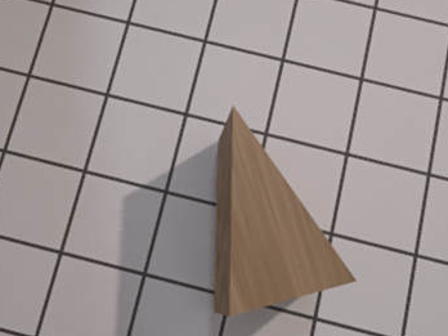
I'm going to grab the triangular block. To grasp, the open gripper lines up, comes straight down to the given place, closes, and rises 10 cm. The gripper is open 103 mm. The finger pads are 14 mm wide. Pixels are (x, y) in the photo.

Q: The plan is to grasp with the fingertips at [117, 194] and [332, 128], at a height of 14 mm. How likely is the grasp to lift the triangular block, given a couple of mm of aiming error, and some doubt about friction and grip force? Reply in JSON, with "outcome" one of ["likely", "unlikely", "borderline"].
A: {"outcome": "likely"}
